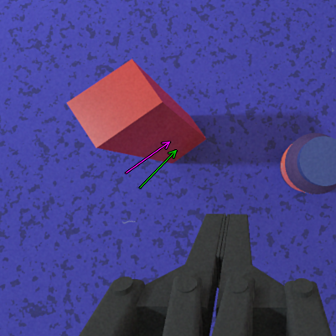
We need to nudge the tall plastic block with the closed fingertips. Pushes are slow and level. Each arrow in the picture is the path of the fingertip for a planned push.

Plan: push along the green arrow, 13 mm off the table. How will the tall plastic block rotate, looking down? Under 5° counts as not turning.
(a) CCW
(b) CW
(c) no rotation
a
